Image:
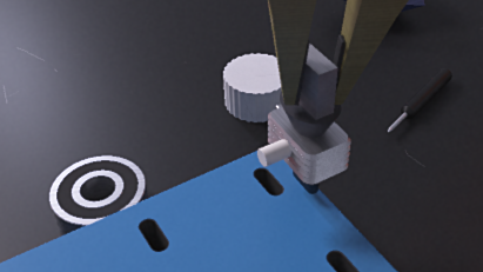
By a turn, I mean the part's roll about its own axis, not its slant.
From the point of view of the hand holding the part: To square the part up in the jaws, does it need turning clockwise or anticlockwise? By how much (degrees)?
Clockwise, 24°
